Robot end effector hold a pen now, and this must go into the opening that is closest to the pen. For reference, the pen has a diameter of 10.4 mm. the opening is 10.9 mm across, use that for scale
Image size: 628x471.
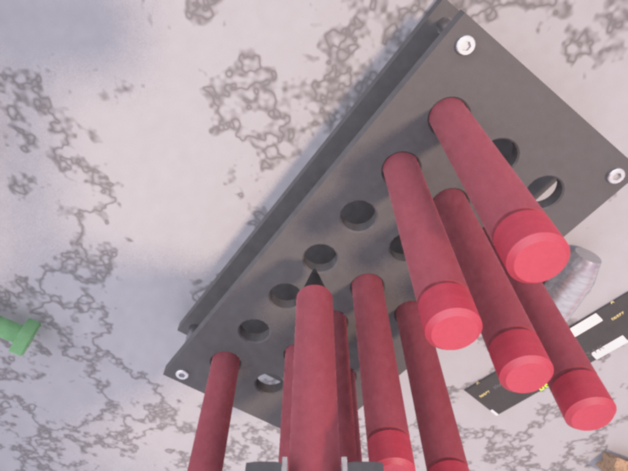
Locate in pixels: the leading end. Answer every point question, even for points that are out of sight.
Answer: (314, 269)
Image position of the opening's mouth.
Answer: (320, 259)
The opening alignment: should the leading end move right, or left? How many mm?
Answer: 1.9 mm right
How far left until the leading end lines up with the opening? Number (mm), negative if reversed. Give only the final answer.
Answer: -1.9
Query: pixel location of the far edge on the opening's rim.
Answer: (320, 272)
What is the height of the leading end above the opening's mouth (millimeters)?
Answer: 8.0
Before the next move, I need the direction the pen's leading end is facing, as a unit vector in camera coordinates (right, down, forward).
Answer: [0.00, -0.54, 0.84]
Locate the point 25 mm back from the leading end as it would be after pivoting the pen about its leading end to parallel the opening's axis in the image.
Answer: (314, 325)
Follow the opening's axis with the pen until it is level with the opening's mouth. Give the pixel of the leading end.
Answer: (314, 255)
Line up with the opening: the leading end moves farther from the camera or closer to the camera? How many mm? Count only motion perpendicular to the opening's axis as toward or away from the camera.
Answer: 1.5 mm farther
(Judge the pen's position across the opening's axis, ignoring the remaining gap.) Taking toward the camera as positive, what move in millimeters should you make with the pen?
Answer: -1.5 mm
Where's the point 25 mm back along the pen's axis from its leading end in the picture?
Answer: (314, 325)
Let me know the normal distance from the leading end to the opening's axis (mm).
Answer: 2.5
